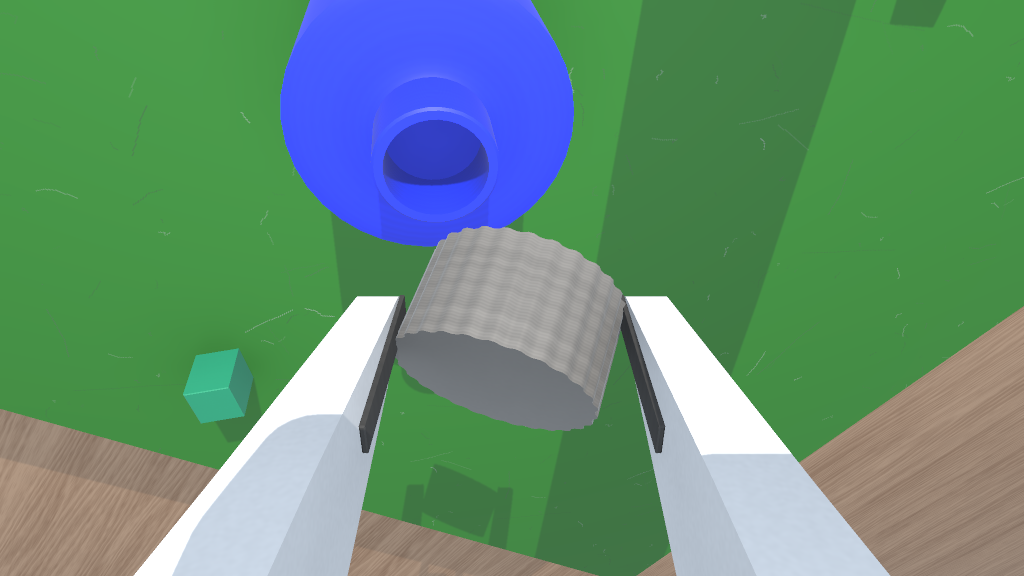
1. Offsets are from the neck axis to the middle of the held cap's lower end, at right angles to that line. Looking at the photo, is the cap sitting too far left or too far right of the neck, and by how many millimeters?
Too far right, 13.3 mm
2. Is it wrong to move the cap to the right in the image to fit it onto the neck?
Yes
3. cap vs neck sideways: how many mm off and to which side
13.3 mm, right
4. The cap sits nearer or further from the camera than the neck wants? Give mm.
Further, 2.7 mm.
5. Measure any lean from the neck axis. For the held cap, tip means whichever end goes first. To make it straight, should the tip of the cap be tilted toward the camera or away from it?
The tip should be tilted 20° away from the camera.
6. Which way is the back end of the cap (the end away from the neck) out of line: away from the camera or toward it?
Away from the camera
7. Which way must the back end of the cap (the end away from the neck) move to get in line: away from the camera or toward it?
Toward it
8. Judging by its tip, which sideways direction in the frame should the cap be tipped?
Left
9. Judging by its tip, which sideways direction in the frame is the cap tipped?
Right
